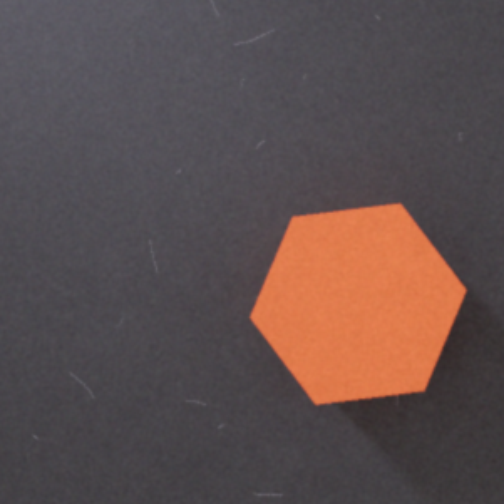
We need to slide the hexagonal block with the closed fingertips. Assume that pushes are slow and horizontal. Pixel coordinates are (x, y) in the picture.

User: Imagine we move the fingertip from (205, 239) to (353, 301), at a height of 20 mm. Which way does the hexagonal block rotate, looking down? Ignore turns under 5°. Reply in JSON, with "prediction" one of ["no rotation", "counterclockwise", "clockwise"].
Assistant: {"prediction": "no rotation"}
